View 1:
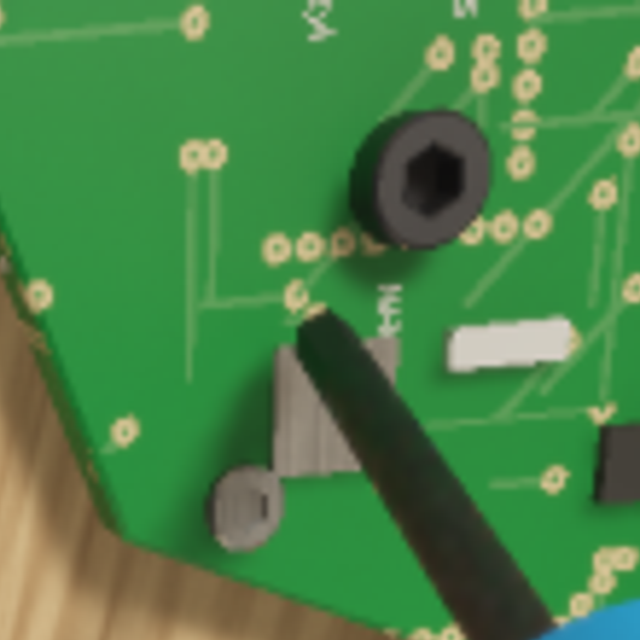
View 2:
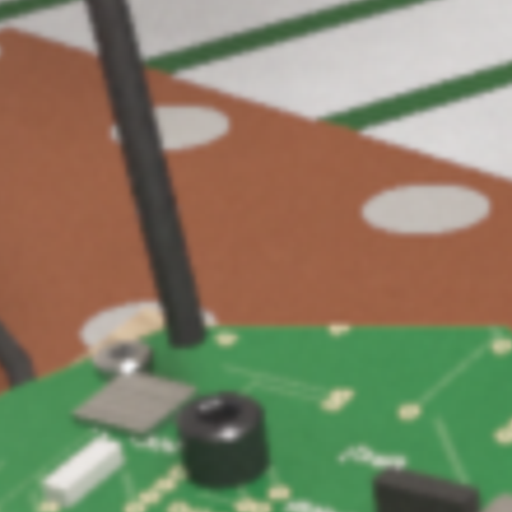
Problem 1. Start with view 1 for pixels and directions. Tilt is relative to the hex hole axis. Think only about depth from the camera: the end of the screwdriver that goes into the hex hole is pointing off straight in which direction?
Away from the camera
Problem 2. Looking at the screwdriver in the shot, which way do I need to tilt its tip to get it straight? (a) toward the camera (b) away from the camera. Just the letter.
a
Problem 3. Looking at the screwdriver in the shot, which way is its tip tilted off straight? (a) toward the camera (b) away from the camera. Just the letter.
b
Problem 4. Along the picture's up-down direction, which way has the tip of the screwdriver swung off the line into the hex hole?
Upward
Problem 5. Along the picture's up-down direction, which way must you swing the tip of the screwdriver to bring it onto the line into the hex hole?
Downward
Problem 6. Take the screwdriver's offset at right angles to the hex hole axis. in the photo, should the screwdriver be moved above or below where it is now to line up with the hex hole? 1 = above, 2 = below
1
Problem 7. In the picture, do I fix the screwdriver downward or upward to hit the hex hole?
Fix it upward in the picture.
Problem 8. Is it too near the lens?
Yes
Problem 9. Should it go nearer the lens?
No
